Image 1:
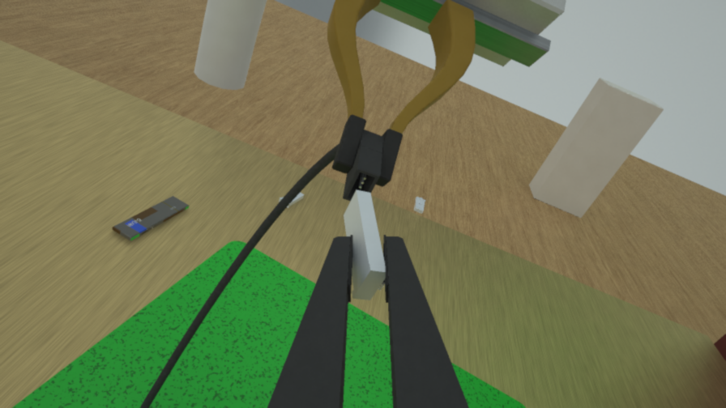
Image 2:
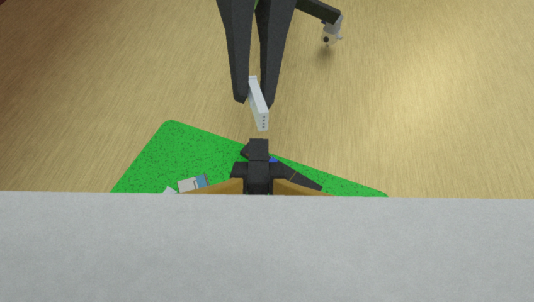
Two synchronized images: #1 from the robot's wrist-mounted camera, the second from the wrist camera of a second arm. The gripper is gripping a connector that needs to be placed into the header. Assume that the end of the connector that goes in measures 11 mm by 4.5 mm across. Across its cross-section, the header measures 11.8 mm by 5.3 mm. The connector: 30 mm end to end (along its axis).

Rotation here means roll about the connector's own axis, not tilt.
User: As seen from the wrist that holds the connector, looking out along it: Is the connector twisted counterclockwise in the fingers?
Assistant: no

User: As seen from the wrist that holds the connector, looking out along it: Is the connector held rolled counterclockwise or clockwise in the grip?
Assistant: clockwise

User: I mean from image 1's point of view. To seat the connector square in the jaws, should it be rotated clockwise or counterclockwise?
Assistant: counterclockwise

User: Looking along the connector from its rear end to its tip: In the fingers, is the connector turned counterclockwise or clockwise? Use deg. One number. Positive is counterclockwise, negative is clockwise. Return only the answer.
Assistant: -21.8
